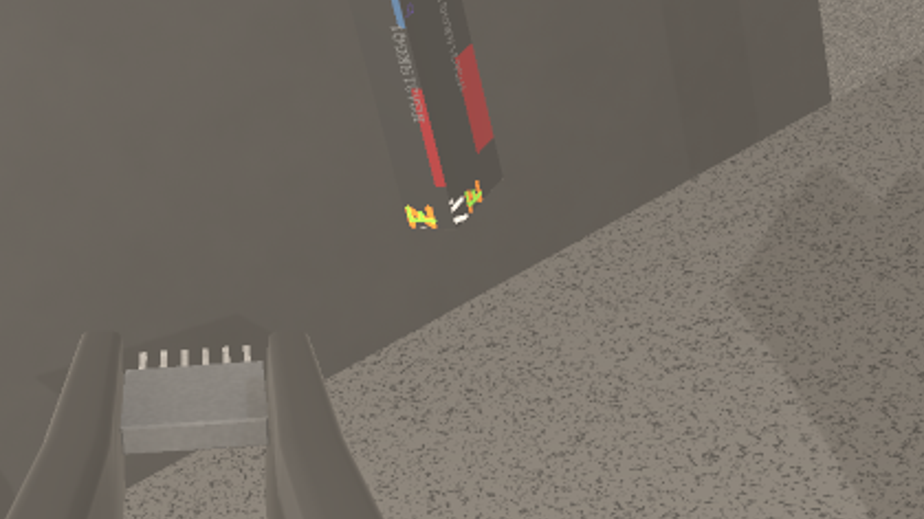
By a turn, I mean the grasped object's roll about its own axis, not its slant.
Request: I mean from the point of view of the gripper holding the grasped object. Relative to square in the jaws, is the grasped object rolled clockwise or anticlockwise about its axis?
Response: anticlockwise

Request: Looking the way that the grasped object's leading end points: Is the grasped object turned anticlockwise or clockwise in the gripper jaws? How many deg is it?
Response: anticlockwise, 4.3°

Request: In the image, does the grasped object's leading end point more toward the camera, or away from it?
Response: away

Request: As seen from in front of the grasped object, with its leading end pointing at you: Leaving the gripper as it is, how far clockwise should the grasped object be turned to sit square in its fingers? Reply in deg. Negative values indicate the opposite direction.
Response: -4.3

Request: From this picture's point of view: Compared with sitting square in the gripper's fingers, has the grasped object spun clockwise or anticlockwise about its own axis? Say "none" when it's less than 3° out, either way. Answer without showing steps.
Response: anticlockwise
